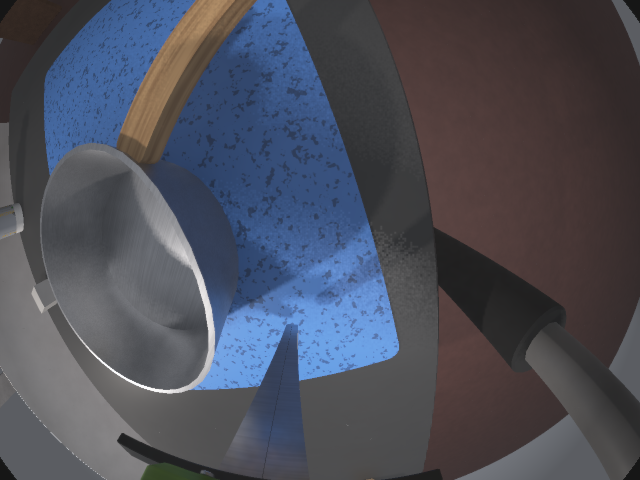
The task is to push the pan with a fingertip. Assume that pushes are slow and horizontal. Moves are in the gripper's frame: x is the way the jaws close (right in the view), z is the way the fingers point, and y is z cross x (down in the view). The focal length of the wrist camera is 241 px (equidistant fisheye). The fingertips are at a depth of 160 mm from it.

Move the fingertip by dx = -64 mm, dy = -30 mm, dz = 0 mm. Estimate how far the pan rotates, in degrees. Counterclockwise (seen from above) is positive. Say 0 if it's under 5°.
0
